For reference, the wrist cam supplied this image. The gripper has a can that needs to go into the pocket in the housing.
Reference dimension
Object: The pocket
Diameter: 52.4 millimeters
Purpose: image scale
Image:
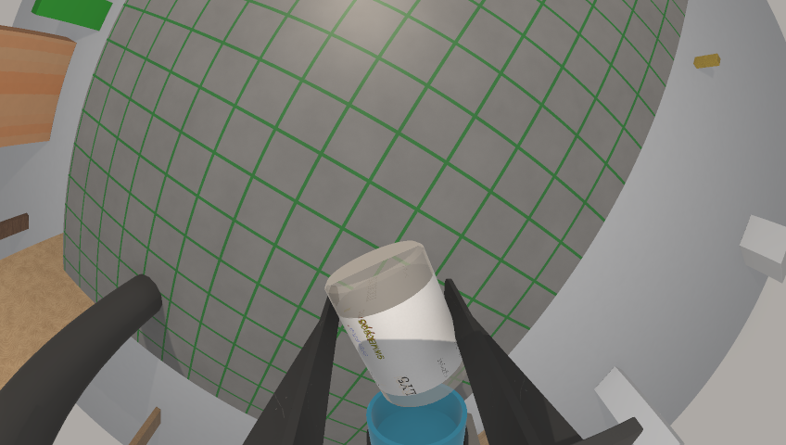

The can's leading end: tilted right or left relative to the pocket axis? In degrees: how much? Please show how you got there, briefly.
Leading end at [425, 376]
50 mm back along its center line: [388, 298]
If it were straight, that would be at [424, 292]
The difference has a component of 36.5 px left
At about 2.19 px/mm, that's 36.5 / 2.19 = 16.7 mm
Its rear end leans asin(16.7 / 50) = 20° that way, so its leading end points right
So: right, 20°
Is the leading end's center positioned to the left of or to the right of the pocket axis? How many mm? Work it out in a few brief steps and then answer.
Leading end at [425, 376], pocket at [416, 411]
Gap along the axis ≈ 28.0 mm
Pushed straight in, it lands at [425, 410]
Its miss has a component of 8.8 px right
Scale that way ≈ 1.75 px/mm
Offset = 8.8 / 1.75 = 5.0 mm
So: right, 5.0 mm
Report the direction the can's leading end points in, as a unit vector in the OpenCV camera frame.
[0.39, 0.91, 0.15]
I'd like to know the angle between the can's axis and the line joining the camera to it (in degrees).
52°
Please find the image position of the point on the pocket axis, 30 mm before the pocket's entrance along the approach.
[415, 373]
